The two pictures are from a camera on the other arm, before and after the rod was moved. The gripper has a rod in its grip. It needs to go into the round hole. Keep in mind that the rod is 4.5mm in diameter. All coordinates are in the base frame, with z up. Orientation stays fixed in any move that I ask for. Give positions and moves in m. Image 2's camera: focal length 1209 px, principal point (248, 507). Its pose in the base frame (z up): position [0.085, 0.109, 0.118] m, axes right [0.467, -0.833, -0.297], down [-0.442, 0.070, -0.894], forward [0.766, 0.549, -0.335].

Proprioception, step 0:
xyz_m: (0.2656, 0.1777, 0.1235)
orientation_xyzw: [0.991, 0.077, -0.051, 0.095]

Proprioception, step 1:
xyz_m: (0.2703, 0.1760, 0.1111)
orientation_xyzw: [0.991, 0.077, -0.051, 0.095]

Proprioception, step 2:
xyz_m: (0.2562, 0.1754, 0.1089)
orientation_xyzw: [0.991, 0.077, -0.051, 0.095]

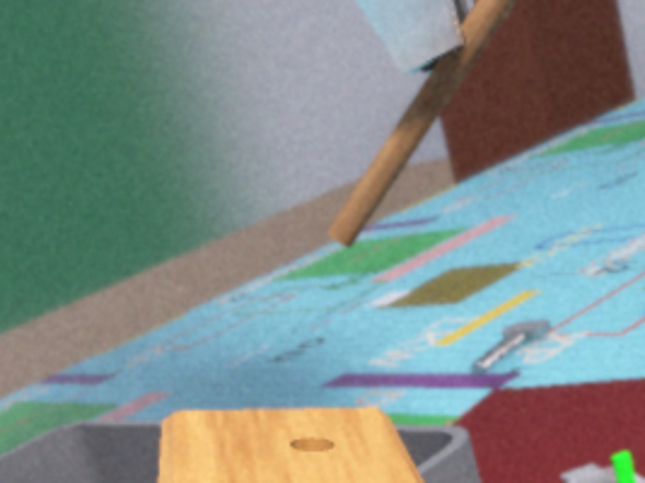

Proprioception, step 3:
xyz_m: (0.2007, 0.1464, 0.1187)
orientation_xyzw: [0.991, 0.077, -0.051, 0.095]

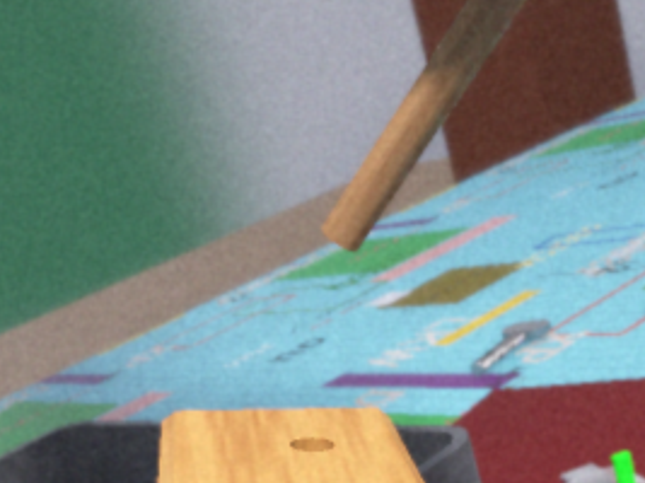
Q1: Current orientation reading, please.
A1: [0.991, 0.077, -0.051, 0.095]

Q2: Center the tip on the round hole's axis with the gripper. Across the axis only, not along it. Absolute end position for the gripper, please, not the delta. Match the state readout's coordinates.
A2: (0.1966, 0.1470, 0.1194)
